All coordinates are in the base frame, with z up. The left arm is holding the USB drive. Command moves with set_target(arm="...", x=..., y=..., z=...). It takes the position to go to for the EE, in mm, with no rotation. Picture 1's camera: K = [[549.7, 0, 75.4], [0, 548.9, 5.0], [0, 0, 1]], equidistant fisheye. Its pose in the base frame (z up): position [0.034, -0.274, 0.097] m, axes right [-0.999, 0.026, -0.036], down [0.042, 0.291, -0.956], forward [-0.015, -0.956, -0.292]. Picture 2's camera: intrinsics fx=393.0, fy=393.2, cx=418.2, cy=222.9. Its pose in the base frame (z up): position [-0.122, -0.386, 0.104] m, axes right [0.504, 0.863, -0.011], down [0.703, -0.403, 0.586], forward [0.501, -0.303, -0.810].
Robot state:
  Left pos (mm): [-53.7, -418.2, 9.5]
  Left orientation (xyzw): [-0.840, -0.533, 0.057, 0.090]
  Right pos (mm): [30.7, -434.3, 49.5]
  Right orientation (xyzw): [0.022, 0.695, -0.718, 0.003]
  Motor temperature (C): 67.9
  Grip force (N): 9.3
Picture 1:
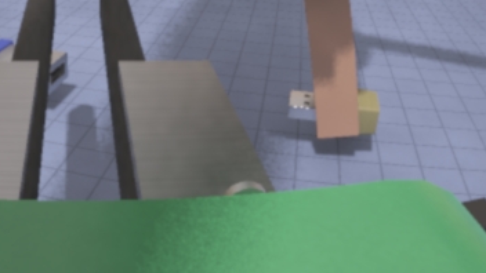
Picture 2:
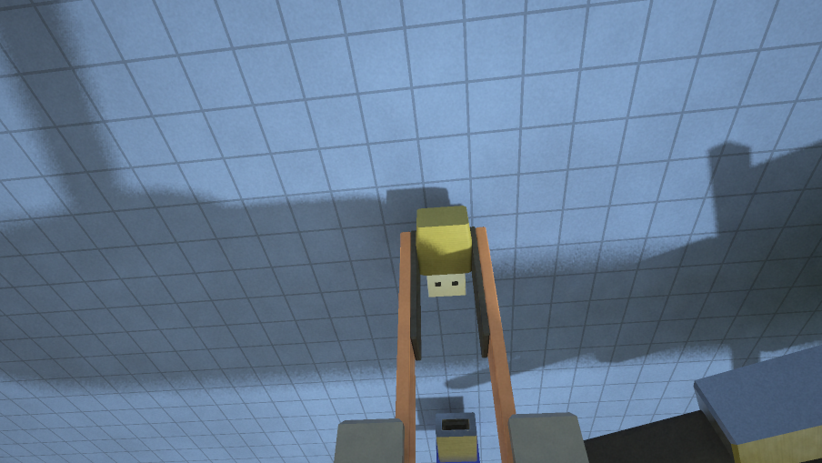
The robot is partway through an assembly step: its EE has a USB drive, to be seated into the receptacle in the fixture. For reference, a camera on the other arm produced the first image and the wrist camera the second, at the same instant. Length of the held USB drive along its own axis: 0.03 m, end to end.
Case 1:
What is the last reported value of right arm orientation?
[0.022, 0.695, -0.718, 0.003]
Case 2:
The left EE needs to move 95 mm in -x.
set_target(arm="left", x=-148.7, y=-418.2, z=9.5)
